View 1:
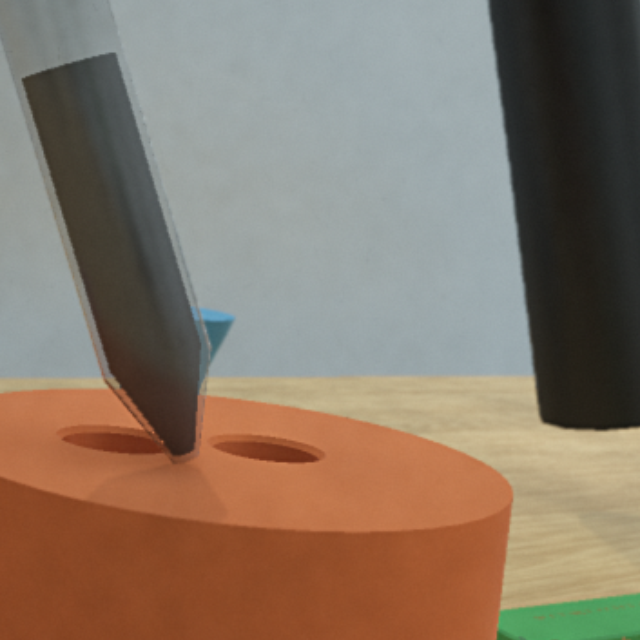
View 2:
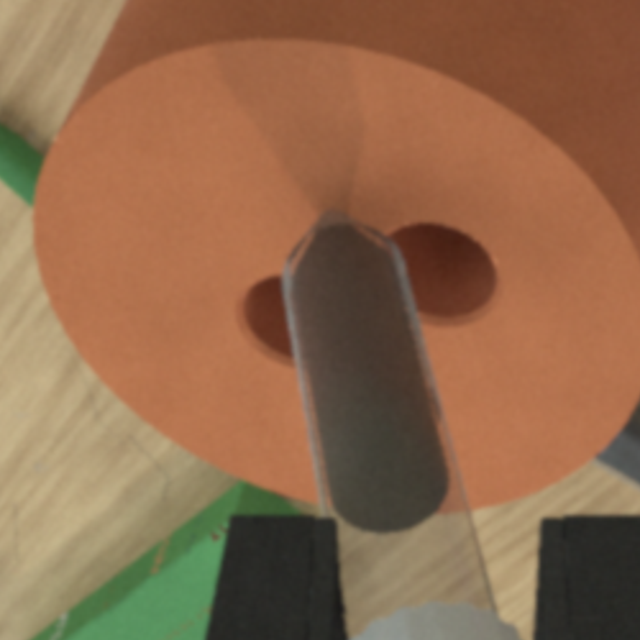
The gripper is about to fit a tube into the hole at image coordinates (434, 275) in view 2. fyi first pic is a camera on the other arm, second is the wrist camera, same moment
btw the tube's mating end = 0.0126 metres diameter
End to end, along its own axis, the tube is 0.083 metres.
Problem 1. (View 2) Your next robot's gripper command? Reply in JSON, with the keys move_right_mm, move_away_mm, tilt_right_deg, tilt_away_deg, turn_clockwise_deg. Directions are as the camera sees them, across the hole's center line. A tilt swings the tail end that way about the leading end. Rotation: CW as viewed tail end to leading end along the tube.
{"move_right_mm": 12.2, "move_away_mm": 3.3, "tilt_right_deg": -16, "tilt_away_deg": 17, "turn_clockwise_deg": 0}
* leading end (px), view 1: (185, 458)
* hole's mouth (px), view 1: (118, 438)
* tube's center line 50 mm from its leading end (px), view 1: (57, 29)
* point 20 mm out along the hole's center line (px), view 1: (137, 274)
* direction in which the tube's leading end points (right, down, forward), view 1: [0.28, 0.96, 0.09]
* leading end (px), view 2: (331, 222)
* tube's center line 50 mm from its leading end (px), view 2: (396, 515)
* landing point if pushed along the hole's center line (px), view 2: (333, 217)
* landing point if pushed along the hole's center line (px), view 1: (184, 464)

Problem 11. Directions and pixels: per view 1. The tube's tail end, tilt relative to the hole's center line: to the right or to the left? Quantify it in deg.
left, 23°
